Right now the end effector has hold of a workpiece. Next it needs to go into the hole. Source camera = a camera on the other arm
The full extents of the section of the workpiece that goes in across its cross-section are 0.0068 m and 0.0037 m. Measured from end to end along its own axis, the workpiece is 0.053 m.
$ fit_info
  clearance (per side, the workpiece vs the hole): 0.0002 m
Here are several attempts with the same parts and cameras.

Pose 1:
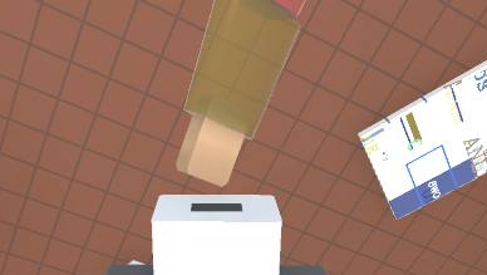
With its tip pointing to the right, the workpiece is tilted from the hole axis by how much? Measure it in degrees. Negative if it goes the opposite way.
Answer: -20

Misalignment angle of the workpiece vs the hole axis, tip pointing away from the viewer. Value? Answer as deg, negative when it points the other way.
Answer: -14

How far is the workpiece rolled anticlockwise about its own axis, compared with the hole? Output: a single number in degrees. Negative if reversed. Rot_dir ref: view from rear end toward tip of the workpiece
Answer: 28

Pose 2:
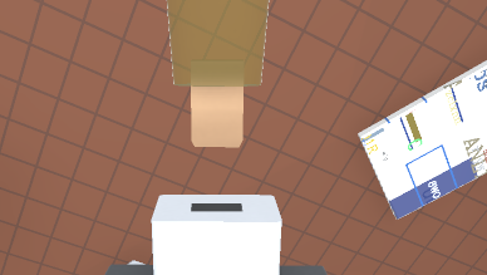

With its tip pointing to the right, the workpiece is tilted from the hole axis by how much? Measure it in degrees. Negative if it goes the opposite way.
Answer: 0

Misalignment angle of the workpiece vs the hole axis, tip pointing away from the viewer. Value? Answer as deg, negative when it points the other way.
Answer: 0

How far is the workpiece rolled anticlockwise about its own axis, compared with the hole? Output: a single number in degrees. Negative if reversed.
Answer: 0

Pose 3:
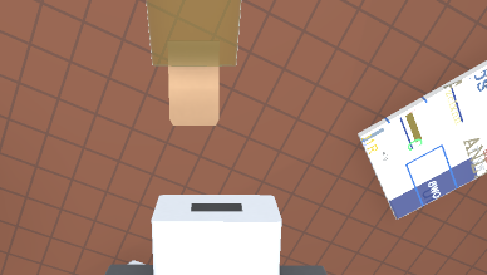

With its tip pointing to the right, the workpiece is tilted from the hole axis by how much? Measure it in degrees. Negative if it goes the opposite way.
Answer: 0

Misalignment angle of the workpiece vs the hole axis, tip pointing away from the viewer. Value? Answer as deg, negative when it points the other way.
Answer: 0

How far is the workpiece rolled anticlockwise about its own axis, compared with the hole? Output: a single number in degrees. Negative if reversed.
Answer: 0

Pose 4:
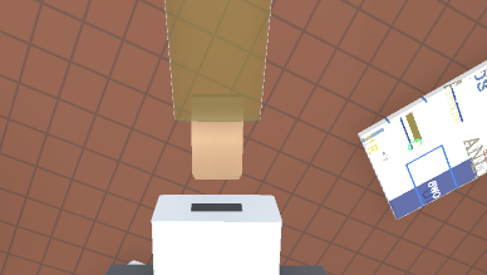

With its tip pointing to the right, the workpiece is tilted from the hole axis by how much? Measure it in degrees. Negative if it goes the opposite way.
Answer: 0

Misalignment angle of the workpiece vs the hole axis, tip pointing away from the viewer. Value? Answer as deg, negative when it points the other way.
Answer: 0

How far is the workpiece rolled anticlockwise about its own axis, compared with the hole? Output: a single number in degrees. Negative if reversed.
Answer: 0

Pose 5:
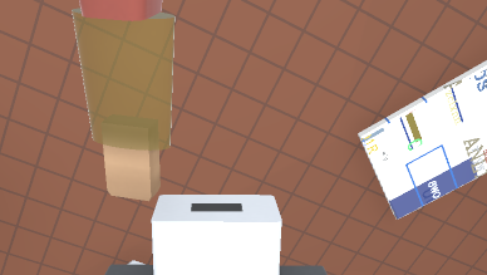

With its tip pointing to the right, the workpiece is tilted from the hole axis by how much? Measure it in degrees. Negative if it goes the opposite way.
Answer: 0

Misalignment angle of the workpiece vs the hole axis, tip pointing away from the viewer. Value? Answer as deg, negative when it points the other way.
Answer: 11

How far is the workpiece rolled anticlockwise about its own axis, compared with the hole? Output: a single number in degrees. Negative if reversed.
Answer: -17

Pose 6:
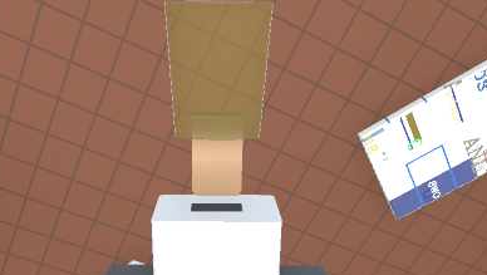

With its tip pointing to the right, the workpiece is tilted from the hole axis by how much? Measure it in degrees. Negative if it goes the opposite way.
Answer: 0

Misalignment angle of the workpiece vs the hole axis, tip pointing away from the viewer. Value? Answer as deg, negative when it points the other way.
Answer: 0

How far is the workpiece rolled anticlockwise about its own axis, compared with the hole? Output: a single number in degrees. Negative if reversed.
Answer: 0

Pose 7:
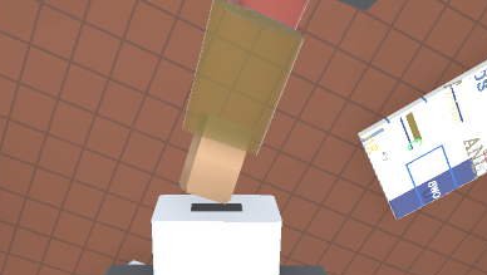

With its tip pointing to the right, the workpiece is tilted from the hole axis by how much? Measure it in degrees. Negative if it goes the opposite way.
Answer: -18

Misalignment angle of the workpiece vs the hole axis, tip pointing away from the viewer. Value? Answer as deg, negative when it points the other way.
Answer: -10

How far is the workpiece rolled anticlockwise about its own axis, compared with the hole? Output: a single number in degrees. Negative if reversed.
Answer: 18

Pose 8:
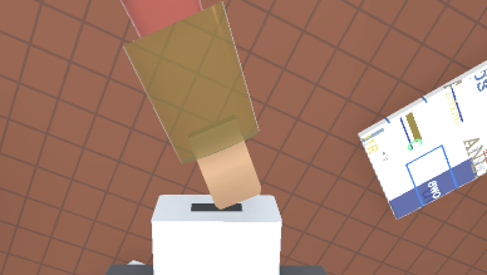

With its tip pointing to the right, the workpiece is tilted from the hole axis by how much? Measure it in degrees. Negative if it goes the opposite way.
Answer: 22

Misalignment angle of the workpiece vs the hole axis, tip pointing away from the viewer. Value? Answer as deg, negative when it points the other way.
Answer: 2

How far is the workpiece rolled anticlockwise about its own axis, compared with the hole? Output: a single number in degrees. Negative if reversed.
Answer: 1
